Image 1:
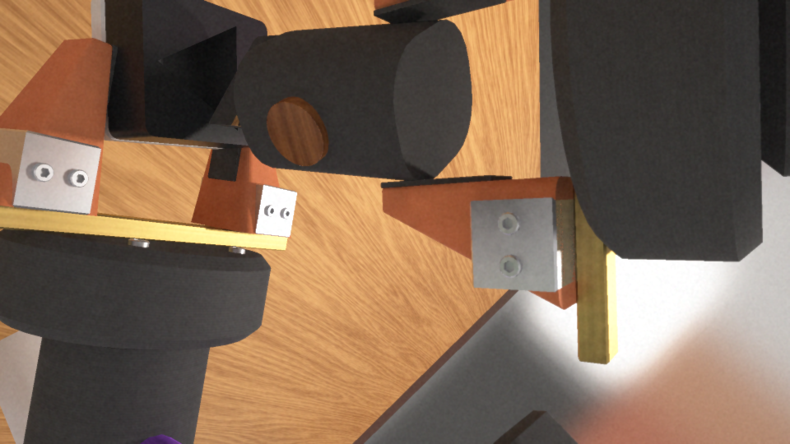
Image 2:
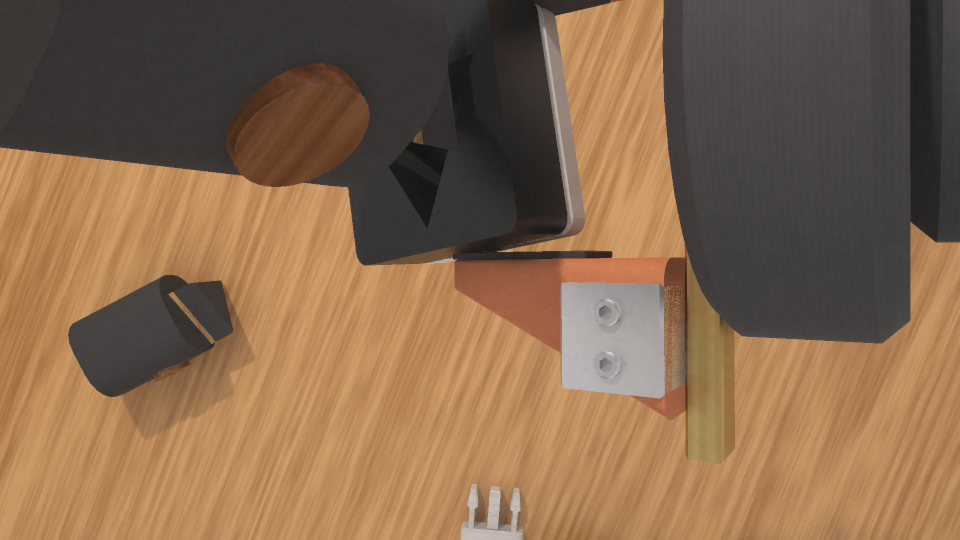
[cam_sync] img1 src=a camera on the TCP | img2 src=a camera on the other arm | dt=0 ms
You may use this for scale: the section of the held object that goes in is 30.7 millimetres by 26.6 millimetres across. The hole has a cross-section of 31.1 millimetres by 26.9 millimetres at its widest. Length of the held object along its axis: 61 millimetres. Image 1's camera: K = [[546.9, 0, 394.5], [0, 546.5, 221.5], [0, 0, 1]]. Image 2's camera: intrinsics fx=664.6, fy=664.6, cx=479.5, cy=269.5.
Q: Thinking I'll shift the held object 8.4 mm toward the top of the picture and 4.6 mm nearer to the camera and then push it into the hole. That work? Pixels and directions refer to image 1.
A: Not yet. Swing the held object's back end 5 degrees toward the top of the picture, pivoting on its tip. Roll it 29 degrees clockwise, as seen from its back end. Then make that move, and push it straight in.
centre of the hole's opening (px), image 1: (213, 73)
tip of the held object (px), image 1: (250, 99)
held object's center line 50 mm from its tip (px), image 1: (398, 100)
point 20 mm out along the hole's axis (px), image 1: (264, 65)
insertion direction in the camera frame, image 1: [-0.86, -0.03, 0.51]
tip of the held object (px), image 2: (406, 74)
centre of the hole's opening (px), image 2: (414, 130)
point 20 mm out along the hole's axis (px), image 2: (325, 114)
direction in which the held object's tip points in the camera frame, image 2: [0.55, -0.02, 0.83]
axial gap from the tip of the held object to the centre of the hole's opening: 7.9 mm
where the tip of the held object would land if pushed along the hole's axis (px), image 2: (438, 83)
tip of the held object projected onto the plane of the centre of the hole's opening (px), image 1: (231, 101)
